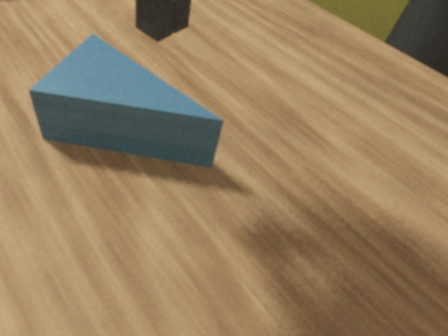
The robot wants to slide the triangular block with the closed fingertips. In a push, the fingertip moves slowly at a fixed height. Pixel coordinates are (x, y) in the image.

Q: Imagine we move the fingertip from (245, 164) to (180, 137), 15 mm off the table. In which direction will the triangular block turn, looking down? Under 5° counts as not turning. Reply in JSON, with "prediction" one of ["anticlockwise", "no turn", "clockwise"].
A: {"prediction": "no turn"}

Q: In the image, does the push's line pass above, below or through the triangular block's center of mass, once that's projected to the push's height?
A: Through it

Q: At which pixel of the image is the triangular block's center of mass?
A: (113, 103)

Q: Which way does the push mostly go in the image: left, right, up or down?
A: left
